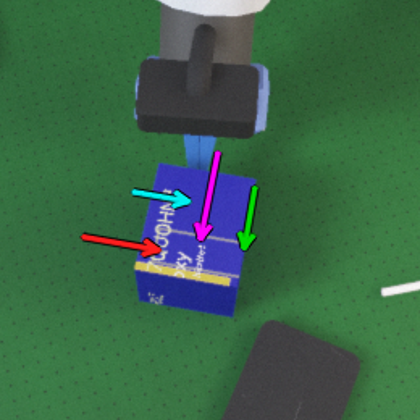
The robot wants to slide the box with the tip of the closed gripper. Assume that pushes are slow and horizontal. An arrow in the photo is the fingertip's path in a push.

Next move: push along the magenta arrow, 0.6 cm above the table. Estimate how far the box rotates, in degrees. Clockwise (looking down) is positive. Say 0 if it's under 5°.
0

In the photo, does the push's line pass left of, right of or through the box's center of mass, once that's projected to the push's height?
Through it

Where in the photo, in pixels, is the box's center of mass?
(196, 241)

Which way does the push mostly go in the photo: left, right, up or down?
down

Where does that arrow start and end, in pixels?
From (217, 153) to (200, 238)
